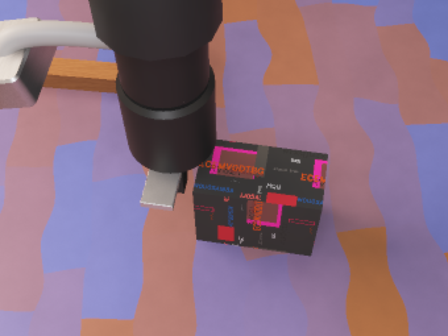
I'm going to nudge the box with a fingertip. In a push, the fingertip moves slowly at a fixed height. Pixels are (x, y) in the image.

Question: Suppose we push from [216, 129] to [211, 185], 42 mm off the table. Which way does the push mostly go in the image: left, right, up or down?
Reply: down

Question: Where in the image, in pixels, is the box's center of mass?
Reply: [259, 198]

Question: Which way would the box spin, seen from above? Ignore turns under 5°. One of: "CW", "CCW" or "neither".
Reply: CCW
